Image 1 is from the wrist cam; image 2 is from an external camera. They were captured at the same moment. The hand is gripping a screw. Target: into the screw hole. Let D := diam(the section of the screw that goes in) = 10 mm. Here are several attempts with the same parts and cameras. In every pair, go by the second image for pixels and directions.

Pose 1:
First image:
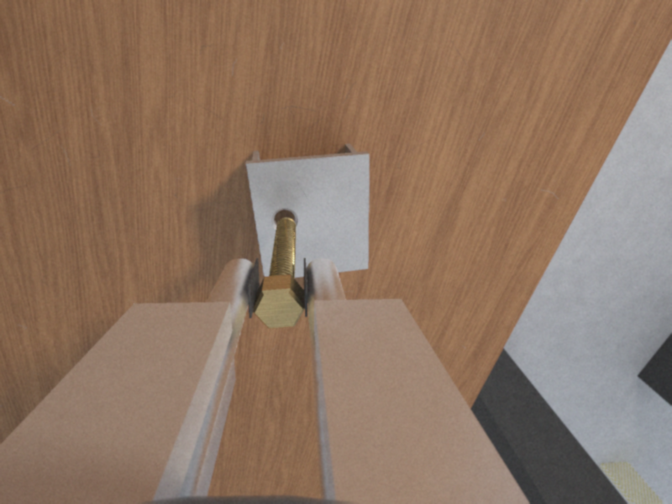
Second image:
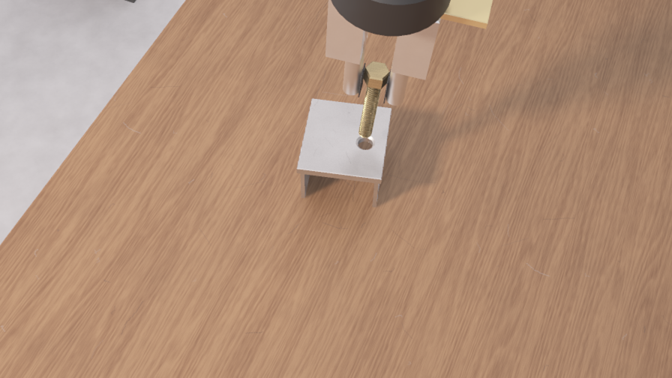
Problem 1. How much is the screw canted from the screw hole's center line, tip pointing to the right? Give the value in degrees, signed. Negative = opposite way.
-5

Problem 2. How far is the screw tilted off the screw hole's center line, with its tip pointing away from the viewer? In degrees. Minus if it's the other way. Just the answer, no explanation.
+1

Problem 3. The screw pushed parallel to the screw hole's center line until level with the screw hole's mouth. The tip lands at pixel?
[364, 146]

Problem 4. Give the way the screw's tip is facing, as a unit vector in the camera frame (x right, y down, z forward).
[-0.09, 0.56, 0.82]

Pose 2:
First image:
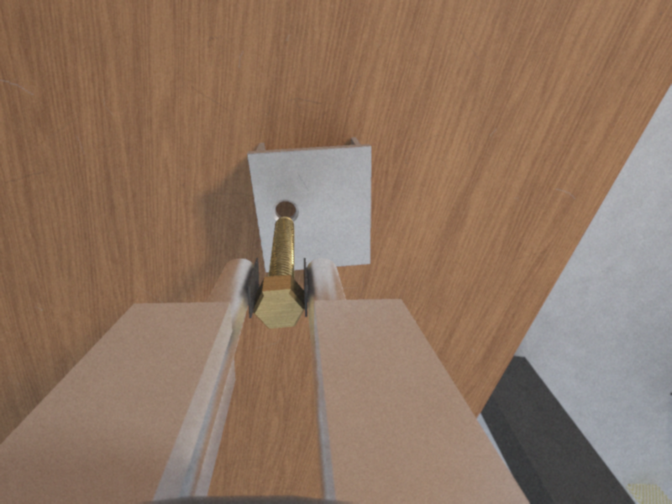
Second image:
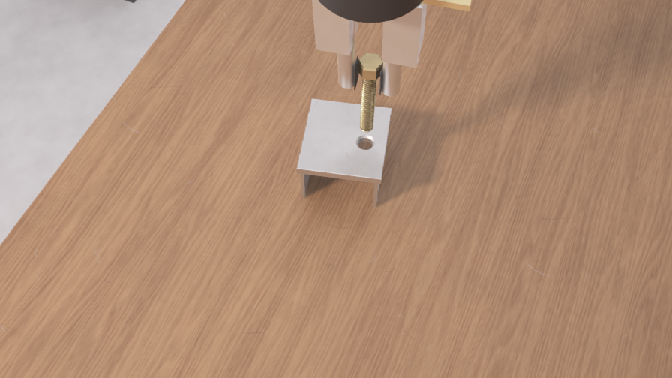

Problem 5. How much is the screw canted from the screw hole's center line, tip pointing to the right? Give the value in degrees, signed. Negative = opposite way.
0

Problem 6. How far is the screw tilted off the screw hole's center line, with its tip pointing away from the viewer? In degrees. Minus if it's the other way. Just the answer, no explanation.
0

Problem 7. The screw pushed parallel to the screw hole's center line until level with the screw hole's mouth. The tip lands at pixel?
[365, 142]

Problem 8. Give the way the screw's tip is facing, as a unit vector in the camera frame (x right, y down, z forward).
[-0.02, 0.58, 0.81]

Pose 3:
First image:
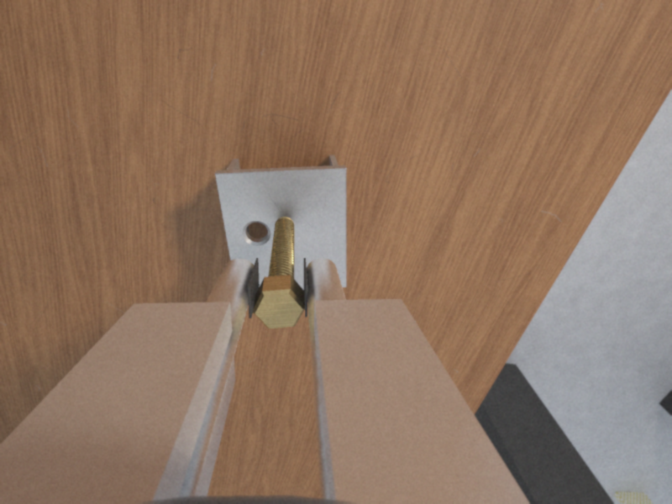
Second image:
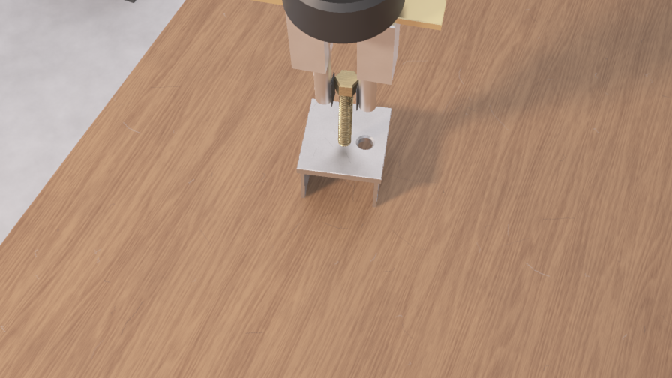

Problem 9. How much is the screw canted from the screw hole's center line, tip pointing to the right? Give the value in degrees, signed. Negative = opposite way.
0

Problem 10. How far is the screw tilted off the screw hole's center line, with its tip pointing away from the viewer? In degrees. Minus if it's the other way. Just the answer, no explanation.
0

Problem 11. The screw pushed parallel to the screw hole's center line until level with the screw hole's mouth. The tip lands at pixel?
[344, 146]

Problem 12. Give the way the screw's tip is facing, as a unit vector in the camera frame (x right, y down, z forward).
[-0.02, 0.58, 0.81]

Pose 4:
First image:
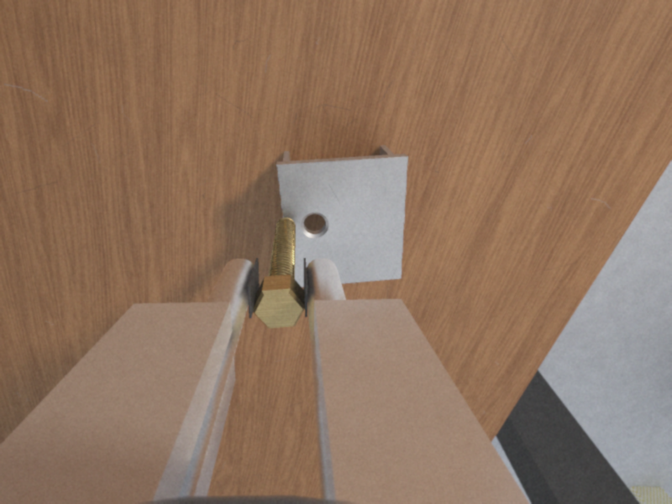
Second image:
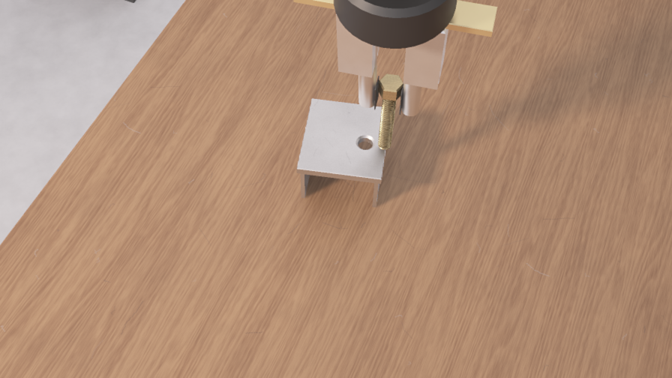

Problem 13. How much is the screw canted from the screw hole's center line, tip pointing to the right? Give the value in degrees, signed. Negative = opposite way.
0

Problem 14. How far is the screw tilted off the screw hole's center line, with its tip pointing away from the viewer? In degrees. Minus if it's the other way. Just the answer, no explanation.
+1

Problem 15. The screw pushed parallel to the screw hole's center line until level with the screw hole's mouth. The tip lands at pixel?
[384, 146]

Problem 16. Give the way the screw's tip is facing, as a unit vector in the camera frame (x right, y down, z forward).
[-0.02, 0.58, 0.82]

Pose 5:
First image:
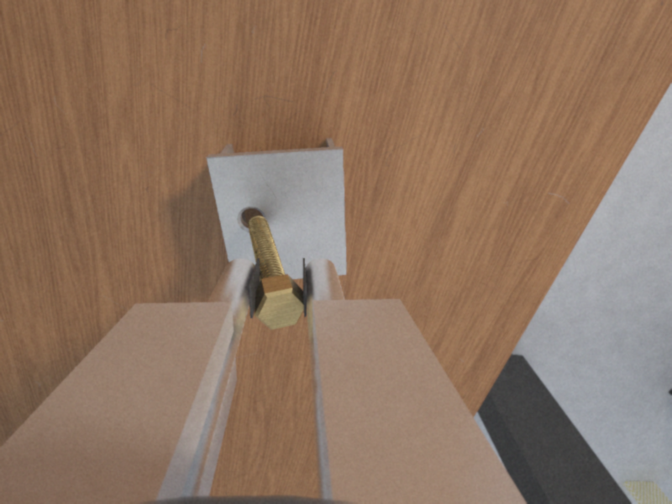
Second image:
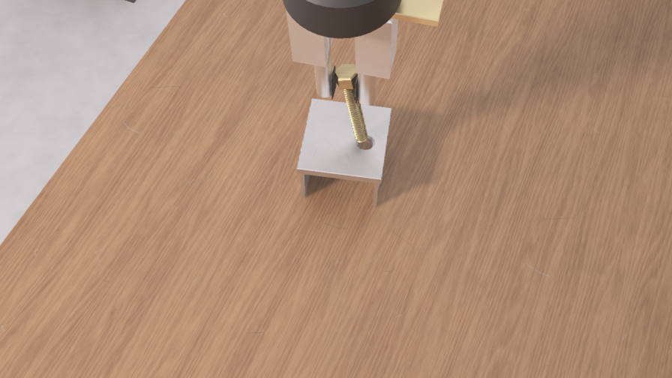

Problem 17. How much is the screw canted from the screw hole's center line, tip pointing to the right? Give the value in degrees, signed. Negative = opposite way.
+11

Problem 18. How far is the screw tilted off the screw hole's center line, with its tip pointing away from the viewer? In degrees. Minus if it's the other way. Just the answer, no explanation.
-2

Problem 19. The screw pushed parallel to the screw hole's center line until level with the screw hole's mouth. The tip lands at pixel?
[361, 140]

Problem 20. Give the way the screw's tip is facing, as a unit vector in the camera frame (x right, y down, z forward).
[0.18, 0.62, 0.77]

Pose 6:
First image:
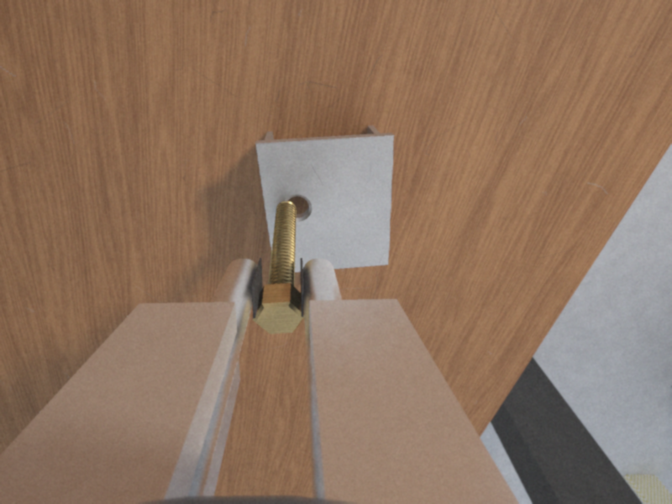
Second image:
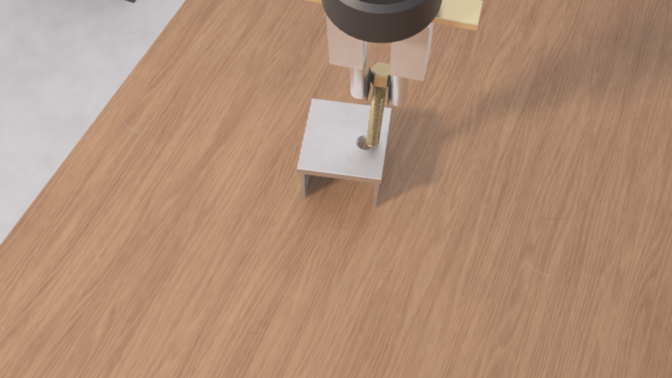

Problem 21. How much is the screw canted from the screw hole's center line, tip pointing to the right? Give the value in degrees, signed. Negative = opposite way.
-2

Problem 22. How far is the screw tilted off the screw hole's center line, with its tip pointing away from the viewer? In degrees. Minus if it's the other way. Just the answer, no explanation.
-9

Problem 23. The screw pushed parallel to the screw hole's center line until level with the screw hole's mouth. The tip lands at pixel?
[372, 143]

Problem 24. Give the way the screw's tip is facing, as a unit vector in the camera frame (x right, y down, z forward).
[-0.07, 0.70, 0.71]
